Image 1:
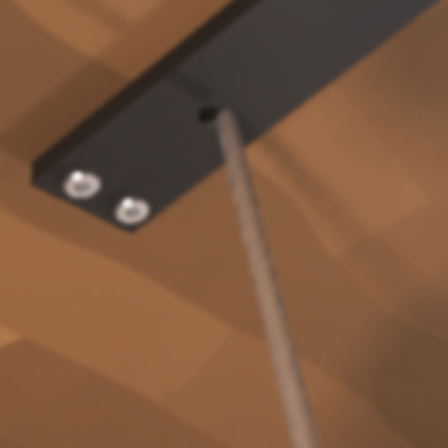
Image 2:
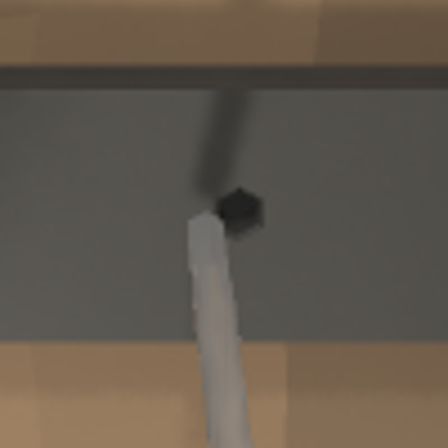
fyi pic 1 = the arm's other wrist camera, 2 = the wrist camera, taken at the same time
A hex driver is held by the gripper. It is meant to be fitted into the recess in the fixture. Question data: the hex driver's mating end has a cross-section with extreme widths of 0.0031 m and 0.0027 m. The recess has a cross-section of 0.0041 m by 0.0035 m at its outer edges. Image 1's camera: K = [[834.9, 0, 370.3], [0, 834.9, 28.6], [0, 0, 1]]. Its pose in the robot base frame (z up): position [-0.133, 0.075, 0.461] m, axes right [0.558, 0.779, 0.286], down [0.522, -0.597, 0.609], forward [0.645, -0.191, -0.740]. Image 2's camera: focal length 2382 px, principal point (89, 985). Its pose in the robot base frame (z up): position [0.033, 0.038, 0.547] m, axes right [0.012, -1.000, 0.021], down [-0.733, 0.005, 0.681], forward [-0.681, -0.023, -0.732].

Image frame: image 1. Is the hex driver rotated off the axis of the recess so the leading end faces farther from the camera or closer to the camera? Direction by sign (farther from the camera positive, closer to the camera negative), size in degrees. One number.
0
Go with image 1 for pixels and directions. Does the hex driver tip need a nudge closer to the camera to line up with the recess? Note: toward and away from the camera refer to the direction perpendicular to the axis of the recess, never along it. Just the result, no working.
no
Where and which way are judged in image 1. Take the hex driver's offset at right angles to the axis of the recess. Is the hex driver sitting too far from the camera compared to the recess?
No
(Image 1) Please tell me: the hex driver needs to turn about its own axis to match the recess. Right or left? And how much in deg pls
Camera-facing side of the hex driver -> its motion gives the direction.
Unclear from this view: probably between 23° left and 6° right. I'd look again from closer, or from another side.
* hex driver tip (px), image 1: (225, 116)
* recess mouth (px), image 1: (209, 116)
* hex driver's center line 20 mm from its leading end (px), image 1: (249, 214)
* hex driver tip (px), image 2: (205, 228)
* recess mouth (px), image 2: (238, 214)
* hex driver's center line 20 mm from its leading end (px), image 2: (218, 345)
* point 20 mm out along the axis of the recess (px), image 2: (256, 331)
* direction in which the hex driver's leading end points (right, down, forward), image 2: [-0.01, -0.67, 0.74]
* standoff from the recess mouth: 2.6 mm
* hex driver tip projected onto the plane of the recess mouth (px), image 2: (203, 214)
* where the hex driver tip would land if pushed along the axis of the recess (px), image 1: (222, 105)
